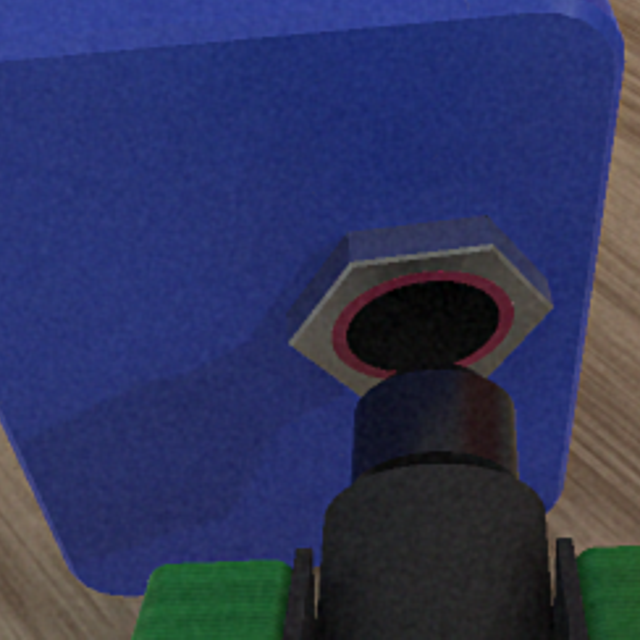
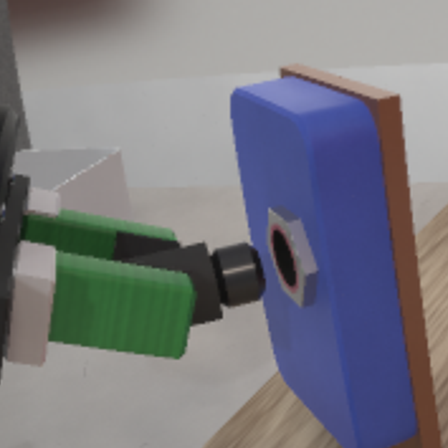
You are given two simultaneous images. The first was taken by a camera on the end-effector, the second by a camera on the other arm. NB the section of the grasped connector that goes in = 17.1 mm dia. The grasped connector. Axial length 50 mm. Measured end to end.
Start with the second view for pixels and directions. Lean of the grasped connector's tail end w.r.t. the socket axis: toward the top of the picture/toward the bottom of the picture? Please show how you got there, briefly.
Tip at (260, 269)
10 mm back along its center line: (226, 277)
If it were straight, that would be at (227, 279)
The difference has a component of 2.3 px toward the top of the picture
At about 3.61 px/mm, that's 2.3 / 3.61 = 0.6 mm
Its tail end leans asin(0.6 / 10) = 3° that way, so its tip points toward the bottom of the picture
Answer: up
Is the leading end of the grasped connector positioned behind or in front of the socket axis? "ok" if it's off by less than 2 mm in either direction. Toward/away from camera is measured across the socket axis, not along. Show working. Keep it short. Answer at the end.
The second view: tip at (260, 269), socket at (284, 258)
The first view: tip at (434, 393), socket at (423, 328)
Let g be the gap along the axis, d the offset away from the second view's camera, and s the offset downward in the second view
s ≈ 1.0 mm
In the second view it looks 7.4 mm out along the axis: 0.96 g + 0.28 d = 7.4
In the first view it looks 0.1 mm across the axis (right is positive): -0.95 d + 0.32 s = 0.1
Solving: g = 7.6 mm, d = 0.2 mm
Answer: ok
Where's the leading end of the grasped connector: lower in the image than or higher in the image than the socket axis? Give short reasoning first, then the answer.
Tip at (260, 269), socket at (284, 258)
Gap along the axis ≈ 7.7 mm
Pushed straight in, it lands at (284, 262)
Its miss has a component of 3.7 px toward the bottom of the picture
Scale that way ≈ 3.53 px/mm
Offset = 3.7 / 3.53 = 1.0 mm
Answer: lower
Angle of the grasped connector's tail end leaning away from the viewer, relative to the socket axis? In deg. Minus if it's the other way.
7
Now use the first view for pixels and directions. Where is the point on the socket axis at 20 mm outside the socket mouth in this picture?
(449, 498)
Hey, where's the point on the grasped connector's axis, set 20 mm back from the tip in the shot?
(435, 582)
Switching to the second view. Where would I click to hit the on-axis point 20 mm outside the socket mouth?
(219, 278)
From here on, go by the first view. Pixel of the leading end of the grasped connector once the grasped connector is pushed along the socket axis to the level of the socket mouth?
(425, 333)
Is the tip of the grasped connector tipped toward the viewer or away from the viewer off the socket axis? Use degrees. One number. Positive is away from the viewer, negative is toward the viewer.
1
